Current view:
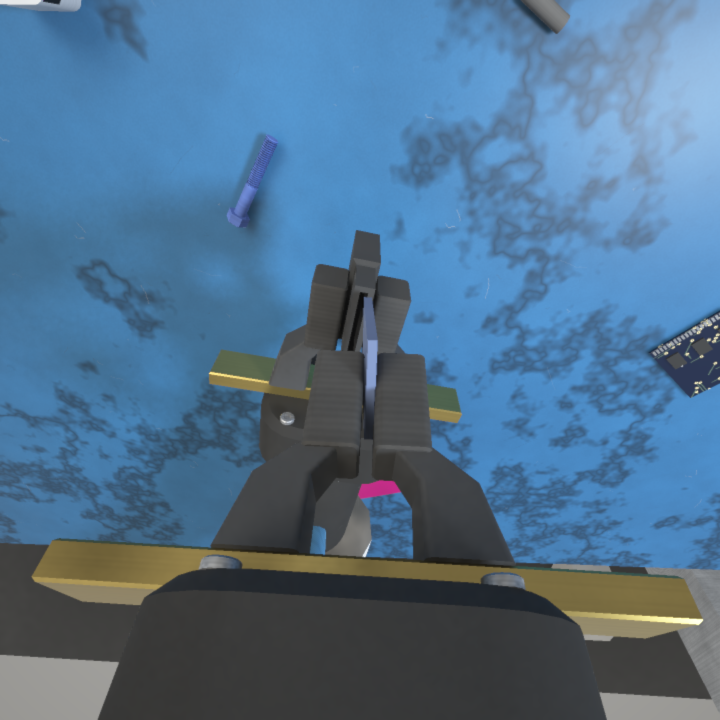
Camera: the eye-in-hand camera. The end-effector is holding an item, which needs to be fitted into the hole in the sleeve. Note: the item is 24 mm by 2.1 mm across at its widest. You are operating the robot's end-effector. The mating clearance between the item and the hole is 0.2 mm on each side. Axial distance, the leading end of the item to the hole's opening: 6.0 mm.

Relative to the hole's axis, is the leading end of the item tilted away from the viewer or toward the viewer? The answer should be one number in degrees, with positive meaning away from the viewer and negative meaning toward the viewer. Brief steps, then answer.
If it were straight, the item would be seen about 34° from end-on
It's seen about 21° from end-on
Its back end leans 34 - 21 = 13° toward the viewer, so its leading end points away from the viewer
Final answer: 13

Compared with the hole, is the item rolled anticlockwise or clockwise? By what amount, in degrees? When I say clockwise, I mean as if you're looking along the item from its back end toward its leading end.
anticlockwise, 10°

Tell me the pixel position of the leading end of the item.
(366, 338)

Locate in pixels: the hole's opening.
(356, 328)

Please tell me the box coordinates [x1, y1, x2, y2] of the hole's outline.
[345, 291, 368, 360]

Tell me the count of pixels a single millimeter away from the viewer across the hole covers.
2.8

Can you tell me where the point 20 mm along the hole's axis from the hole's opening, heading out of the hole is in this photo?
(353, 370)

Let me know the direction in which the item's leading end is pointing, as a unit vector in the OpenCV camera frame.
[-0.01, -0.41, 0.91]

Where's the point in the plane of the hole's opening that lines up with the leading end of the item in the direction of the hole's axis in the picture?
(366, 326)

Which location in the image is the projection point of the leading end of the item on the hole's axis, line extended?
(355, 339)

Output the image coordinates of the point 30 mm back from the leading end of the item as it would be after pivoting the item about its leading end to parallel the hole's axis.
(364, 413)
